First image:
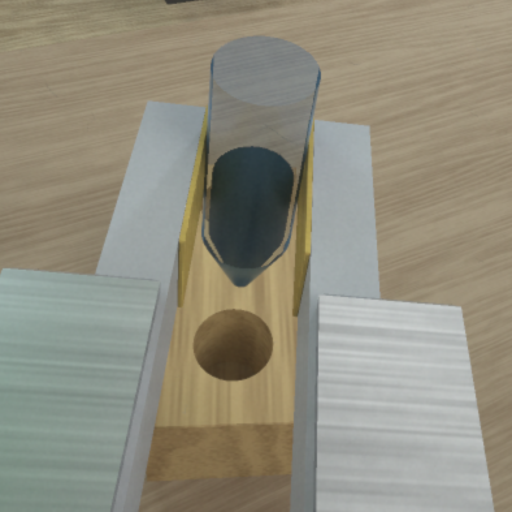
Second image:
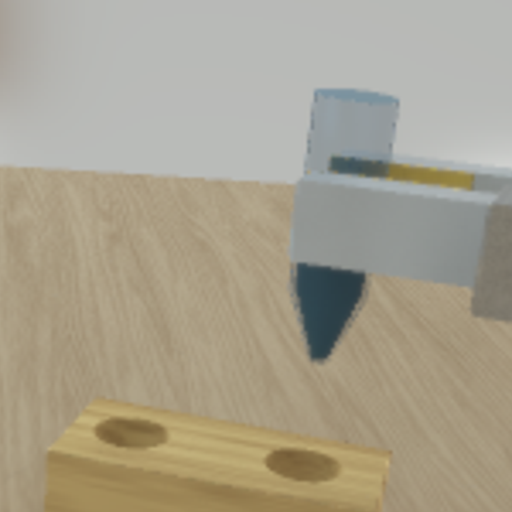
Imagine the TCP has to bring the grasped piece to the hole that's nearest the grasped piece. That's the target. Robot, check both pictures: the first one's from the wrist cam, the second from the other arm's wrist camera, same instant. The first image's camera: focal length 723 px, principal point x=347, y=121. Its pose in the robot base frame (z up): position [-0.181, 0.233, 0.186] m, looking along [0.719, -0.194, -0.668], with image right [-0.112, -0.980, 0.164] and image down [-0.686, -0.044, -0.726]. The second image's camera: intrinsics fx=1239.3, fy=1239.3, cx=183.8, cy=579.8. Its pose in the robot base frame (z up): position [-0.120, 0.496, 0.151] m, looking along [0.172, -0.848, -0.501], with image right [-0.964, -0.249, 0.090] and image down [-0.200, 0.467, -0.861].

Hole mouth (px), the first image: x=233, y=343
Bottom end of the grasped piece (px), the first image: x=240, y=278
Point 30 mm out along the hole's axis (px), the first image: x=242, y=268
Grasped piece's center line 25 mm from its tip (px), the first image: x=250, y=201
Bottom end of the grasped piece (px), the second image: x=317, y=361
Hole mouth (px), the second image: x=303, y=464
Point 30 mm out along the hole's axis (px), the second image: x=321, y=345
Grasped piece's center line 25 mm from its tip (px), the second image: x=334, y=252
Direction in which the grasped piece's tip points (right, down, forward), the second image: [-0.09, 0.86, 0.50]
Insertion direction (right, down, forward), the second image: [-0.09, 0.86, 0.50]
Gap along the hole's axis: 0.0261 m
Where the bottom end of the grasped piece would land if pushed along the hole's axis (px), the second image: x=302, y=464
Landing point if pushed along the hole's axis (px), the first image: x=233, y=342
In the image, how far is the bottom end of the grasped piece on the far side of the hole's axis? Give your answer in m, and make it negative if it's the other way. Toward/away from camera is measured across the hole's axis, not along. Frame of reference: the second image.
0.0001
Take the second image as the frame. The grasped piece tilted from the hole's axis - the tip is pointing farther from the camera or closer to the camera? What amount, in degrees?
0°
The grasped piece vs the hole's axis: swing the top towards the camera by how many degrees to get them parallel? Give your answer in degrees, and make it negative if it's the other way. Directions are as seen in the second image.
0
